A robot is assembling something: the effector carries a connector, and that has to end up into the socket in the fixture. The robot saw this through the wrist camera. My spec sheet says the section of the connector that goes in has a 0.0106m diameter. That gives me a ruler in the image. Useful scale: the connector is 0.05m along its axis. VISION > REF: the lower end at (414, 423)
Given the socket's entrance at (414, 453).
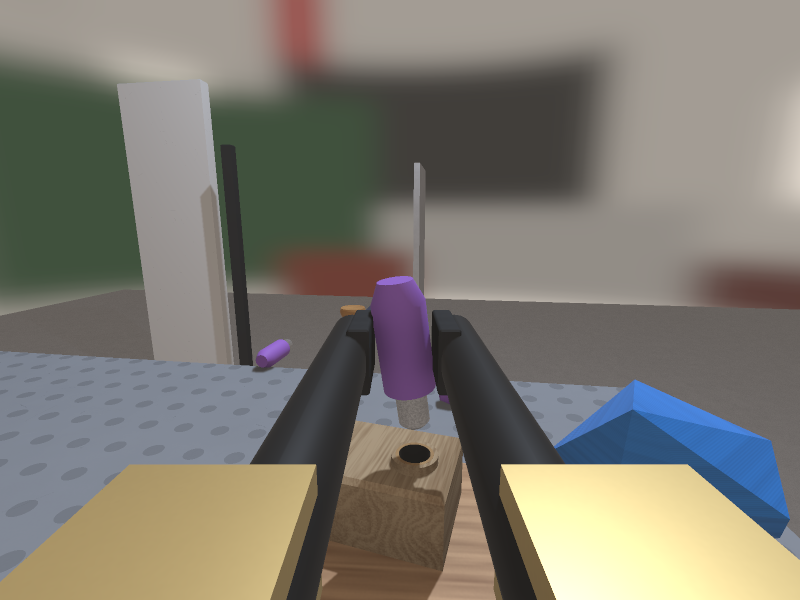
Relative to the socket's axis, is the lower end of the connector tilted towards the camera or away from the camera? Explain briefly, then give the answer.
Lower end at (414, 423)
50 mm back along its center line: (394, 281)
If it were straight, that would be at (416, 278)
The difference has a component of 1.6 px towards the camera
At about 0.5 px/mm, that's 1.6 / 0.5 = 3.2 mm
Its tail end leans asin(3.2 / 50) = 4° that way, so its lower end points away from the camera
Final answer: Away

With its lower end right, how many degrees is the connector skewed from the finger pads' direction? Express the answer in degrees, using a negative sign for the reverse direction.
8

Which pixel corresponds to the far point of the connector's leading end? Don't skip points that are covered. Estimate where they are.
(414, 417)

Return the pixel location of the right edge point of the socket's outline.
(430, 453)

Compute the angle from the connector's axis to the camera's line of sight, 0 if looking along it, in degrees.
57

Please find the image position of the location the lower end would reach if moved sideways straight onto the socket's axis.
(414, 421)

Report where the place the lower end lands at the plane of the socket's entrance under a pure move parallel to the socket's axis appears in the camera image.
(414, 455)
